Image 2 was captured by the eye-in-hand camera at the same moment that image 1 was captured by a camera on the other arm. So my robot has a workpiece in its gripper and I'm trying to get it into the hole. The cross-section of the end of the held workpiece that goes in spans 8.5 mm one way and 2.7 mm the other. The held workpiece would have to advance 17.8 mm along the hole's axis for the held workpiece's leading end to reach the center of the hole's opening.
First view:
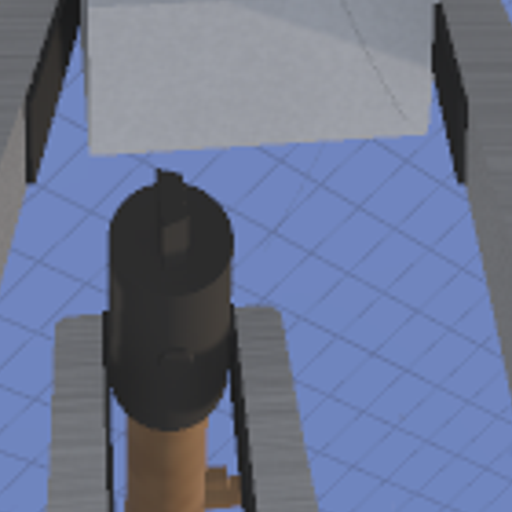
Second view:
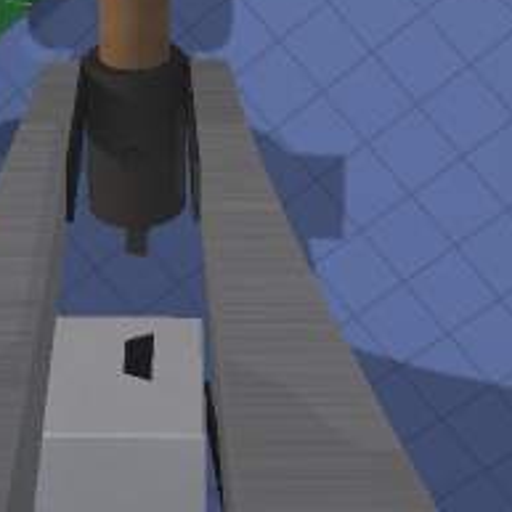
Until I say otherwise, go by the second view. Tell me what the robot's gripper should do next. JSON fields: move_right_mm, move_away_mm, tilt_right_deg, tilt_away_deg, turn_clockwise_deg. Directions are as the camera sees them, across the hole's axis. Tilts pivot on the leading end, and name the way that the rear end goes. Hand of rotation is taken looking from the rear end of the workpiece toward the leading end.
{"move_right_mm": 0.0, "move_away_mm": 0.2, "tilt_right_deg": 0, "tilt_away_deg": -5, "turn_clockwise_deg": 0}
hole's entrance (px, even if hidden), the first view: (174, 49)
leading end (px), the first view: (172, 196)
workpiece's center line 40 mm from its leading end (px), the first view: (165, 456)
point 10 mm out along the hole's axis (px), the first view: (172, 132)
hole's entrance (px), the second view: (138, 356)
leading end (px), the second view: (137, 242)
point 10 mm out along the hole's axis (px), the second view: (138, 292)
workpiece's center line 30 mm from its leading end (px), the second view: (134, 25)
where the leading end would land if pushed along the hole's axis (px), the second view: (138, 357)
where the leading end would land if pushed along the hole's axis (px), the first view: (174, 50)
